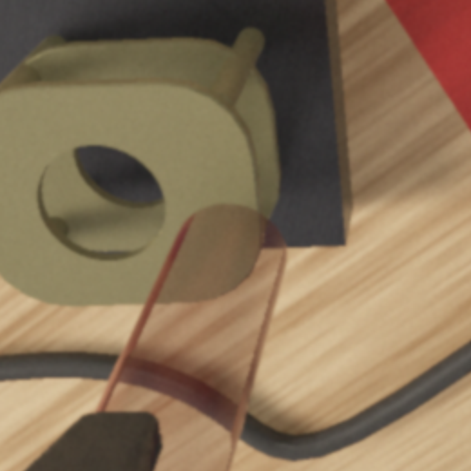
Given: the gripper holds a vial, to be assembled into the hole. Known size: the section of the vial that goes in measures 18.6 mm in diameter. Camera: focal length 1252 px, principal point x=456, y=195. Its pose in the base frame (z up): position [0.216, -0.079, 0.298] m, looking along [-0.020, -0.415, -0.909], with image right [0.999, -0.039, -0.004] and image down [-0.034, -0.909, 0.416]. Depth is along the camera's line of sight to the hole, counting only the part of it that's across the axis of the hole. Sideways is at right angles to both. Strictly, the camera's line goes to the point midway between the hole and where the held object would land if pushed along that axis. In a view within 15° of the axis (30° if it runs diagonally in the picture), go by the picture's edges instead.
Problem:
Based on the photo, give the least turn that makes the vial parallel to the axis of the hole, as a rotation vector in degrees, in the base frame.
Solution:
[0, 0, 0]
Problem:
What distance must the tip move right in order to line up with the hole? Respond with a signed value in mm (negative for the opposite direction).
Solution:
-22.7
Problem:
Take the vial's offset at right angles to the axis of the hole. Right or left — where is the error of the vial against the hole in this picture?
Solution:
Right
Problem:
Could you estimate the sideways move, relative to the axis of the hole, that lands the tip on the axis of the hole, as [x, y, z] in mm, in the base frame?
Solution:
[-22.8, 6.1, 0.0]
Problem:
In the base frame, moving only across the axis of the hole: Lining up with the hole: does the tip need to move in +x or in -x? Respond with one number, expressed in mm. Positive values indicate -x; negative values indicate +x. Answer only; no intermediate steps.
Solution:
+22.8
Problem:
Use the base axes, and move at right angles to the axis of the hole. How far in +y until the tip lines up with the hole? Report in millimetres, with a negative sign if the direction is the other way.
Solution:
+6.1
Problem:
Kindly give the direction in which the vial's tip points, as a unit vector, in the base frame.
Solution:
[0.00, 0.00, -1.00]
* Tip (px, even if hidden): x=232, y=251
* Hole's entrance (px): x=101, y=204
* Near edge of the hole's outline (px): x=125, y=152
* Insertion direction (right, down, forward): [0.00, -0.42, 0.91]
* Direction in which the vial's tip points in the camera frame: [0.00, -0.42, 0.91]
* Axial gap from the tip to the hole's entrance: 7.4 mm
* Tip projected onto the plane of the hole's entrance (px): x=239, y=232
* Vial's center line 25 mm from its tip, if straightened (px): x=203, y=328
